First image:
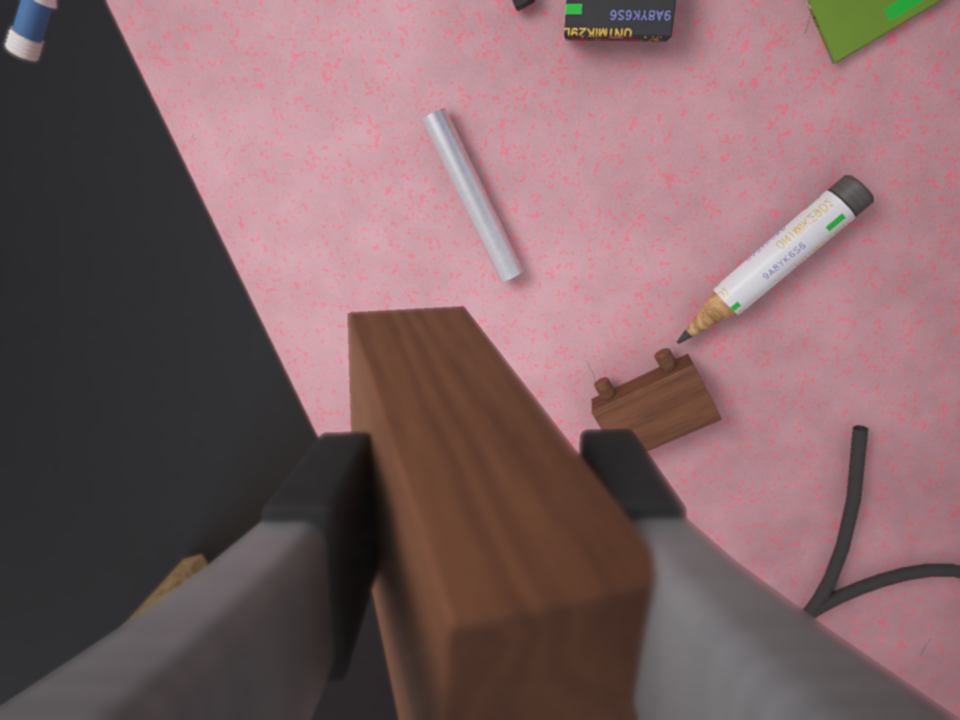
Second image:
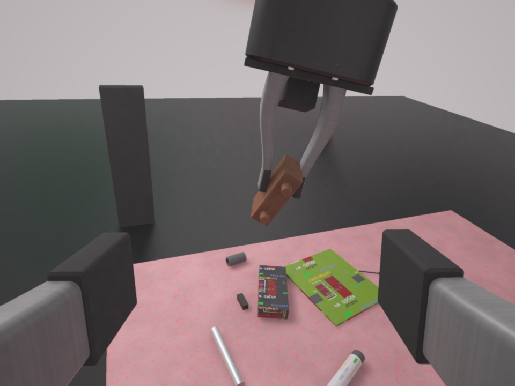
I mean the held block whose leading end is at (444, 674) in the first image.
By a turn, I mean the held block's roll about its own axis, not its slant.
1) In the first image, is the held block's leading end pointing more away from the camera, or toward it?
away
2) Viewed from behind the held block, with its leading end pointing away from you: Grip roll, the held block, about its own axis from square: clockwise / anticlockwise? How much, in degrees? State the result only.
18.0° anticlockwise
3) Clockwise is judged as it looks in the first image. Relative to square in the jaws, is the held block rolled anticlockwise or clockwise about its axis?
anticlockwise
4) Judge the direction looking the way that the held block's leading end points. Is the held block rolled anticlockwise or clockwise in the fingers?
anticlockwise
